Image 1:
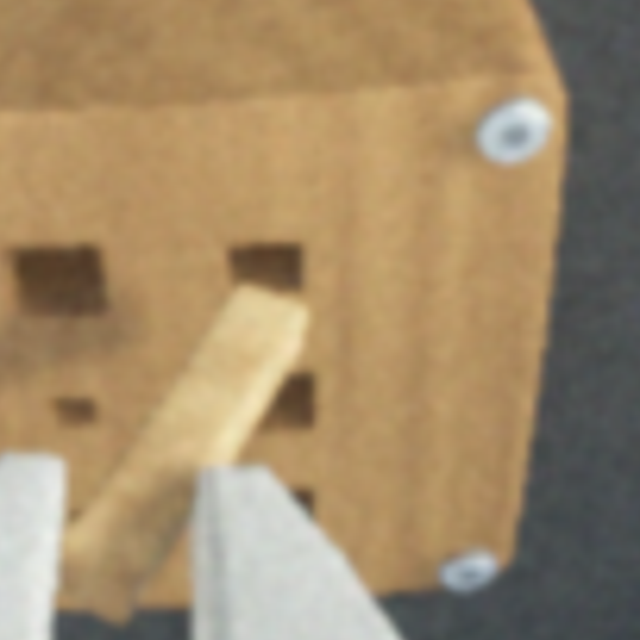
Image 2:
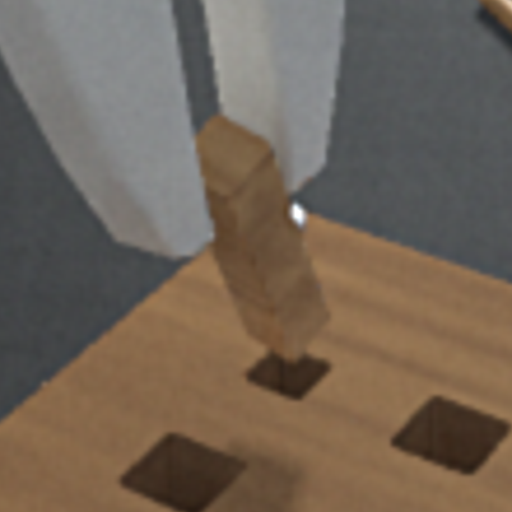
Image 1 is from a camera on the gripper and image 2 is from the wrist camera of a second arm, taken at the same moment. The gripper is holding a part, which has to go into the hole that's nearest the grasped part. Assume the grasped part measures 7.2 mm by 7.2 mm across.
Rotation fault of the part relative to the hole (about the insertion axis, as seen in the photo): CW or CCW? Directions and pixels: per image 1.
CW
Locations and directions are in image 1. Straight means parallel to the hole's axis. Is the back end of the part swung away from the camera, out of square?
Yes
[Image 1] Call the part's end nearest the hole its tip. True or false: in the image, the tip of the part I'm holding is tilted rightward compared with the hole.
True
